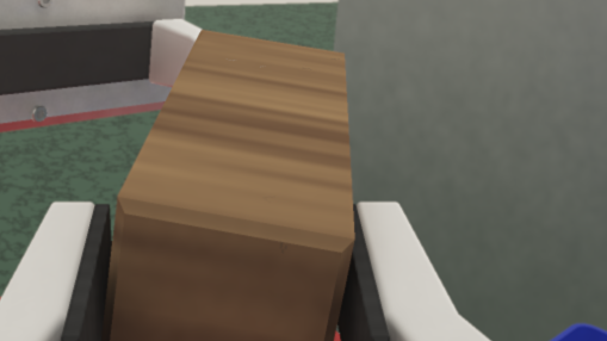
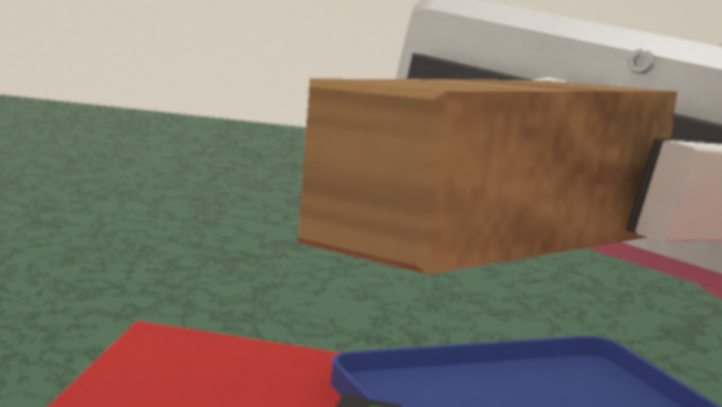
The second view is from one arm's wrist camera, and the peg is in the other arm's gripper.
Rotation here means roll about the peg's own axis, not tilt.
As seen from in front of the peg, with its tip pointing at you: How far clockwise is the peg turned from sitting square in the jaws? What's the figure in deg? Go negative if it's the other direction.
-8

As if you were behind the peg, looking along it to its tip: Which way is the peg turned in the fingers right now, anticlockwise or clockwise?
clockwise

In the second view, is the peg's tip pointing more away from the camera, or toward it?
toward

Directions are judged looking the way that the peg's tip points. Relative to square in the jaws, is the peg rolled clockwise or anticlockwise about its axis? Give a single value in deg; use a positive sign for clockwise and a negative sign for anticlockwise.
8
